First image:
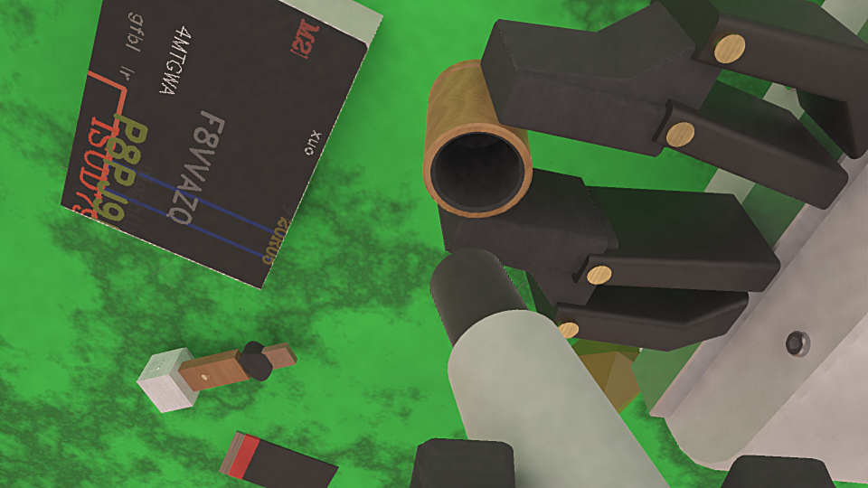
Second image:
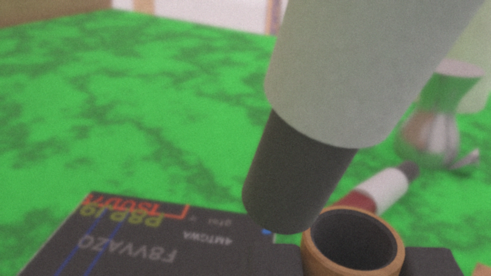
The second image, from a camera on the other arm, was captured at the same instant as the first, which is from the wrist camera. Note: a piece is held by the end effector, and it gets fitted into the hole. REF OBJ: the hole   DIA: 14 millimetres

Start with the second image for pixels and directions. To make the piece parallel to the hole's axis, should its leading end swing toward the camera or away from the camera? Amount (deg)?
Toward, 9°
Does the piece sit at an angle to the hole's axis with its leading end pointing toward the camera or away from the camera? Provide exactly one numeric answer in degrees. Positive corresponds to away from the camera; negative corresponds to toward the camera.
9
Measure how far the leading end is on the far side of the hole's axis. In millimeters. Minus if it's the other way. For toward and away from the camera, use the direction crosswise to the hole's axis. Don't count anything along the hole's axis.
-6.6
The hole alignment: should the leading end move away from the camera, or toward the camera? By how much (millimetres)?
Away, 6.6 mm
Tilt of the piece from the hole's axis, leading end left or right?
Left
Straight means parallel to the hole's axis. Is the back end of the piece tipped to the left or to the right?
right
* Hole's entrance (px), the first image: x=477, y=173
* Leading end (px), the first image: x=466, y=280
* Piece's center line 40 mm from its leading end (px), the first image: x=555, y=457
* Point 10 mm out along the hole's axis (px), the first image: x=478, y=207
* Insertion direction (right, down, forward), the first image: [0.03, -0.59, 0.81]
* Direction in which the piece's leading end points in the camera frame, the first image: [-0.22, -0.48, 0.85]
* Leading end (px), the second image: x=278, y=202
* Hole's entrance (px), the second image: x=353, y=237
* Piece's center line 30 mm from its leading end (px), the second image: x=357, y=40
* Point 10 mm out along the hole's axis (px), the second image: x=364, y=192
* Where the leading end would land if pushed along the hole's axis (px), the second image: x=273, y=245
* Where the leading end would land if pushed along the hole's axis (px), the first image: x=466, y=246
